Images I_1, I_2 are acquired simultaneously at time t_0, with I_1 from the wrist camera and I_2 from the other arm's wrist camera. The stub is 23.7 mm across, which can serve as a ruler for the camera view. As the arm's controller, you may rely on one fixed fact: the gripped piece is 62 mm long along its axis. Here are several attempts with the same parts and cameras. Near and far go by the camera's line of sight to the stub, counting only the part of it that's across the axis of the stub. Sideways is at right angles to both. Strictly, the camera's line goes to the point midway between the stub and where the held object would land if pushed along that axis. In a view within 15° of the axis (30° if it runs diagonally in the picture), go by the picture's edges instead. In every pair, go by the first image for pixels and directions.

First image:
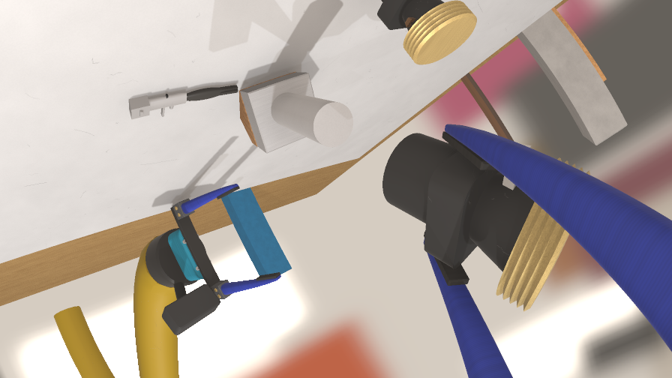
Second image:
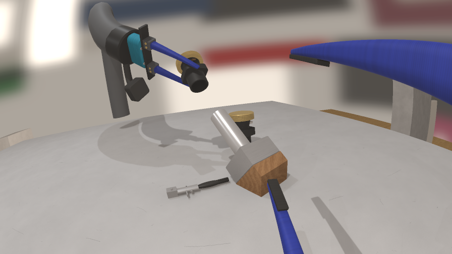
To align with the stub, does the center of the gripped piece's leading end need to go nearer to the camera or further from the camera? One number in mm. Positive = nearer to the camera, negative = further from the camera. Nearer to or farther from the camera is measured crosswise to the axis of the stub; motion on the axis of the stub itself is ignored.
3
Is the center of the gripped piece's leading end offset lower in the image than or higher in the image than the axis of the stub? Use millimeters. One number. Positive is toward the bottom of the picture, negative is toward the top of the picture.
6
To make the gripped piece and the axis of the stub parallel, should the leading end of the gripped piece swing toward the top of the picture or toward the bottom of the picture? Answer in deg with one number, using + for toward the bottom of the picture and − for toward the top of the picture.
0
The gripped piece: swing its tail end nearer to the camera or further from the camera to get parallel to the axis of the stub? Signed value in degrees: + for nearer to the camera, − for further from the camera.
10
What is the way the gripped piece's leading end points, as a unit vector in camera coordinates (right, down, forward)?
[-0.63, -0.38, 0.68]

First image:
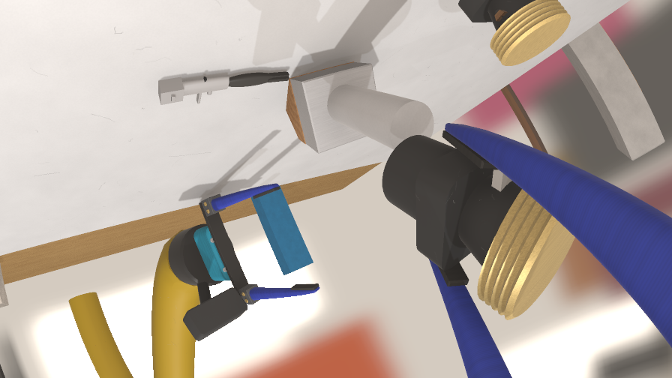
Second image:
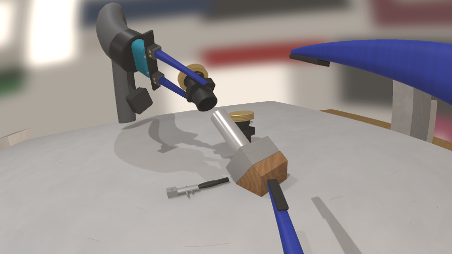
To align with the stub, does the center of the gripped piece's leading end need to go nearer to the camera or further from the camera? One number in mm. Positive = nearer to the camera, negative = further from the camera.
-4
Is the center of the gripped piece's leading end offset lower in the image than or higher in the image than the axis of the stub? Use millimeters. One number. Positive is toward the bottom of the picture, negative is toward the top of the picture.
16
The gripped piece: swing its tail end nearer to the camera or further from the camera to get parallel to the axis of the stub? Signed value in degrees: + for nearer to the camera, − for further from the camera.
6
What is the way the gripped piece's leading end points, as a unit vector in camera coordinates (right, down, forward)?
[-0.50, -0.39, 0.78]

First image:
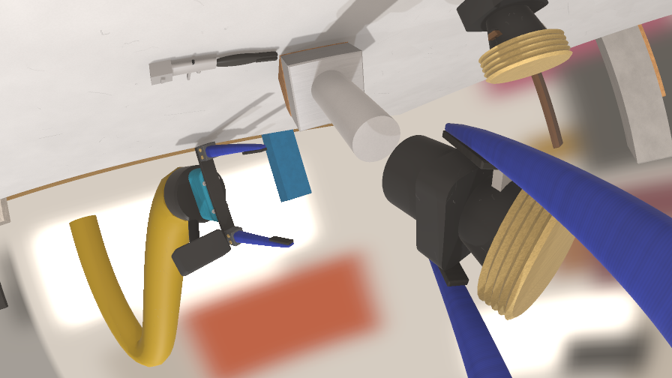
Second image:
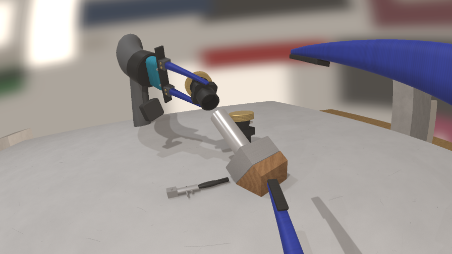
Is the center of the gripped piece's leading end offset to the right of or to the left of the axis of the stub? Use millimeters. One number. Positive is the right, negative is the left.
2
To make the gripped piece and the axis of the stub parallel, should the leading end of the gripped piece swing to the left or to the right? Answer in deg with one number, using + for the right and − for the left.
16
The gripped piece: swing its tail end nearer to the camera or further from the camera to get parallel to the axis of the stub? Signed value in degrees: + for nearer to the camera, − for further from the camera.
-2
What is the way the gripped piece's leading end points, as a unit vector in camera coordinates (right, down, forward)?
[-0.50, -0.39, 0.78]

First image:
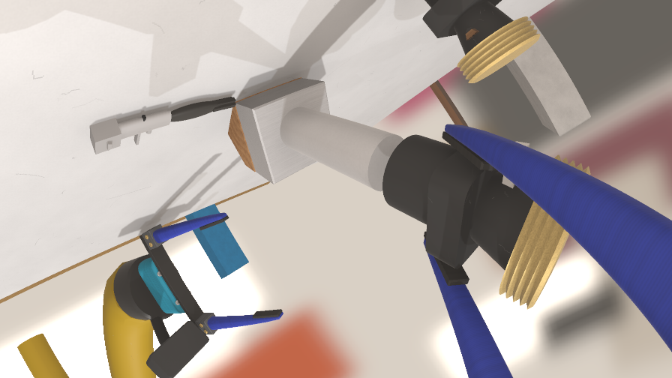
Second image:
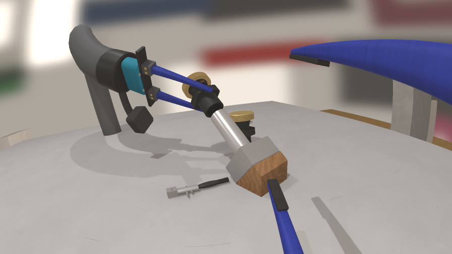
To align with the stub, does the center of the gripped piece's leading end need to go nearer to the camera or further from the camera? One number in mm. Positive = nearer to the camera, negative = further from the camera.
0
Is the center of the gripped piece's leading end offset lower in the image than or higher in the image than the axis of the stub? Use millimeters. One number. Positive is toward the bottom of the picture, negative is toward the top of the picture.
0
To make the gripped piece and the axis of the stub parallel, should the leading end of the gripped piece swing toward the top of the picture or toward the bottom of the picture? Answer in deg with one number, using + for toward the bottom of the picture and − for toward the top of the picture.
0
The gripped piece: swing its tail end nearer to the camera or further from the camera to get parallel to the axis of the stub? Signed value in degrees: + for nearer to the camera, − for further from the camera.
0
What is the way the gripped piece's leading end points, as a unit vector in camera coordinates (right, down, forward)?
[-0.63, -0.35, 0.69]

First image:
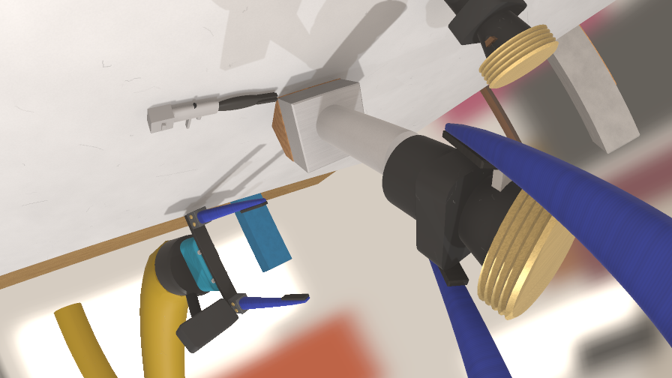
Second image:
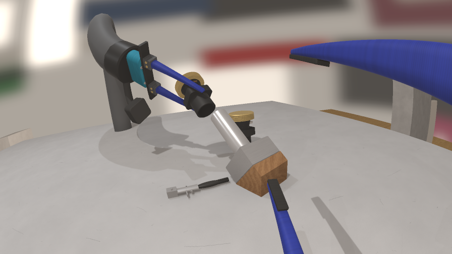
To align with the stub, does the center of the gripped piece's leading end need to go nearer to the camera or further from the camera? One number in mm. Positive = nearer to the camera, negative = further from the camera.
-9
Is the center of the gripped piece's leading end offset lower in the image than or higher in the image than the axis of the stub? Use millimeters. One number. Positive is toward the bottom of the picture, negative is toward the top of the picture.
4
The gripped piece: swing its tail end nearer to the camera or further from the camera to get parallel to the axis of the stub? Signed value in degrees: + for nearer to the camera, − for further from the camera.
1
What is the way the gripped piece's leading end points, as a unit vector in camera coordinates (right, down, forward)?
[-0.50, -0.39, 0.78]
